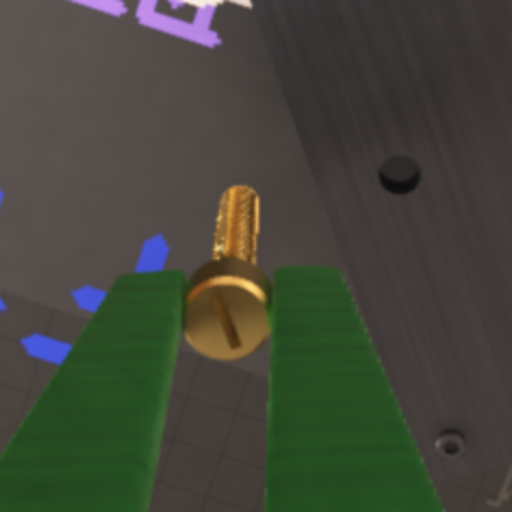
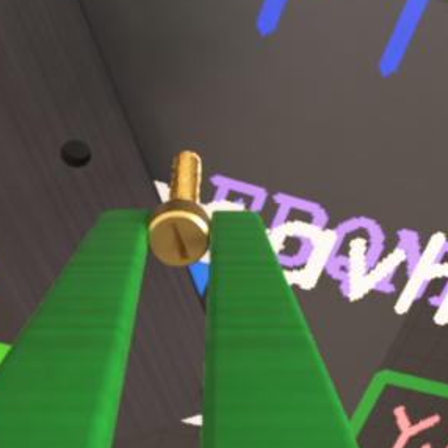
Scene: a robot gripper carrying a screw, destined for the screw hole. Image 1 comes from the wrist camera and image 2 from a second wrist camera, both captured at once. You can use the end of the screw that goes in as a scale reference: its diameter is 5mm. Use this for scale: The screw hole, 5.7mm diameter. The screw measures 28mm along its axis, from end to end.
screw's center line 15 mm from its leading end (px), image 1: (233, 258)
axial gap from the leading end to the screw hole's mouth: 7.4 mm
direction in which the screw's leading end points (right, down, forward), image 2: [0.00, -0.47, 0.88]
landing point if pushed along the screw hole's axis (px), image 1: (246, 178)
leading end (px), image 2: (187, 163)
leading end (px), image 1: (239, 202)
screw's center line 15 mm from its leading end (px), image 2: (183, 200)
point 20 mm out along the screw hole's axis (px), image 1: (402, 245)
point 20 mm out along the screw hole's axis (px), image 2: (64, 201)
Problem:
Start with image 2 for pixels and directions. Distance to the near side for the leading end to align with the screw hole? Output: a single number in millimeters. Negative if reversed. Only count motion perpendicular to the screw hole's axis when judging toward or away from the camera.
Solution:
-3.2
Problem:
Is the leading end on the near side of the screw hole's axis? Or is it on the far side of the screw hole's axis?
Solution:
near side
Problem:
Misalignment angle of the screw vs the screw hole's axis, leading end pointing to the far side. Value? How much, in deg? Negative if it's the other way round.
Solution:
-0.7
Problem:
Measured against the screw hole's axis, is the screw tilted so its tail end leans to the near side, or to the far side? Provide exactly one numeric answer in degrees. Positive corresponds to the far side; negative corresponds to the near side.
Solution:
0.7
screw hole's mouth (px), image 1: (399, 175)
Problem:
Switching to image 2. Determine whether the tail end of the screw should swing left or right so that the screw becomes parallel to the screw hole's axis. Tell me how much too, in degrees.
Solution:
4.5 degrees right
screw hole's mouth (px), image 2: (75, 153)
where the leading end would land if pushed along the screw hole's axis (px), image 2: (186, 147)
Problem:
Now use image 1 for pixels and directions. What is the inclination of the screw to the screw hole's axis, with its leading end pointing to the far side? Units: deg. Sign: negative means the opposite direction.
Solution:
0.7
